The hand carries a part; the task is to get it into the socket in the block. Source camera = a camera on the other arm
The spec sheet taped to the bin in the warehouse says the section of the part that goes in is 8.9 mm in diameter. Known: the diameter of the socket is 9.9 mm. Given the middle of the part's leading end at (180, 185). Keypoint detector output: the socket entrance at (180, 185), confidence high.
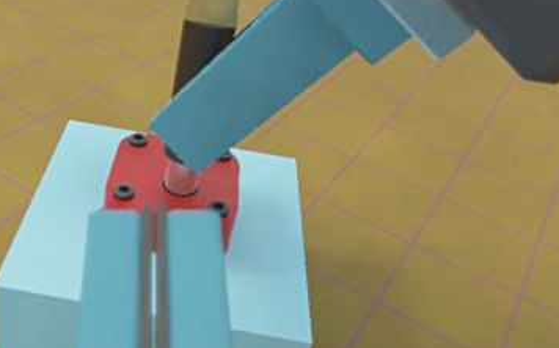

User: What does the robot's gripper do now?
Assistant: It's lined up and straight, so push it straight in.
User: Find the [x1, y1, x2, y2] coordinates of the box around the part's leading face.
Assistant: [165, 176, 195, 195]
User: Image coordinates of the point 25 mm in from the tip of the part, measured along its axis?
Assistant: (194, 107)
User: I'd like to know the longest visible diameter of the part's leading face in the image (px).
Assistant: 31
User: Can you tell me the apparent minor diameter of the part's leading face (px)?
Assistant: 19
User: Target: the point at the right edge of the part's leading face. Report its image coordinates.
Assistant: (195, 188)
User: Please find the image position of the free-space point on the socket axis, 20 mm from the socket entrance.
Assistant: (191, 124)
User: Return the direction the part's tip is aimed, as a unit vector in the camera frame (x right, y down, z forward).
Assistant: [-0.12, 0.82, 0.57]
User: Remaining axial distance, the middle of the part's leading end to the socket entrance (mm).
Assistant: 0.2 mm
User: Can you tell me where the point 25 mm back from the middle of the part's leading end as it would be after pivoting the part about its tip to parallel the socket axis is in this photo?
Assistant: (194, 107)
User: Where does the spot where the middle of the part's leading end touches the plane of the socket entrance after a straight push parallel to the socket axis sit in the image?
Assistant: (180, 185)
